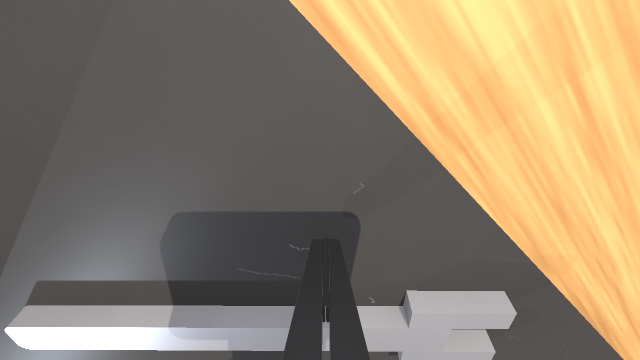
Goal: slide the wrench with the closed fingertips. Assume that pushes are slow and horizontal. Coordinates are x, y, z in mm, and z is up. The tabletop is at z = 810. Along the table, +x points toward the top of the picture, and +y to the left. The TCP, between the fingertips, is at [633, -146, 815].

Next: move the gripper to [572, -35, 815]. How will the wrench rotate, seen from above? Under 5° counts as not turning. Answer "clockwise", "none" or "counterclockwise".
counterclockwise

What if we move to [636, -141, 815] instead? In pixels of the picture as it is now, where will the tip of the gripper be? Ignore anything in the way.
[309, 236]

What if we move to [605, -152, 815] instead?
[340, 299]

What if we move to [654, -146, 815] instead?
[326, 188]
